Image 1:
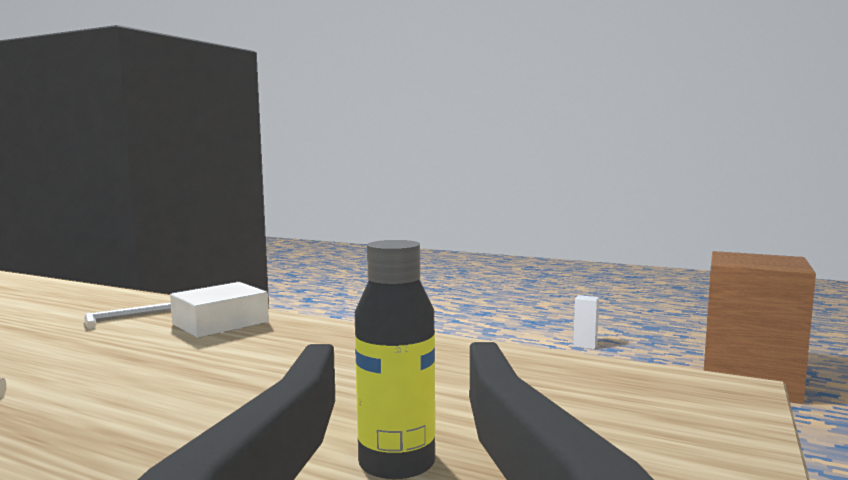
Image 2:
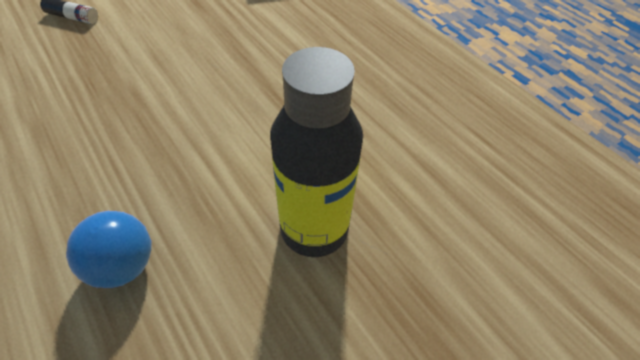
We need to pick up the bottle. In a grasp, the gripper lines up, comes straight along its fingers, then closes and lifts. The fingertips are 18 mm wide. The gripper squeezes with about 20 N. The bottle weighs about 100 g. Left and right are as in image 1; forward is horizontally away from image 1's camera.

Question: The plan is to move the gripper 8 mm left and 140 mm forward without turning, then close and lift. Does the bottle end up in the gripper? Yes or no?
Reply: No
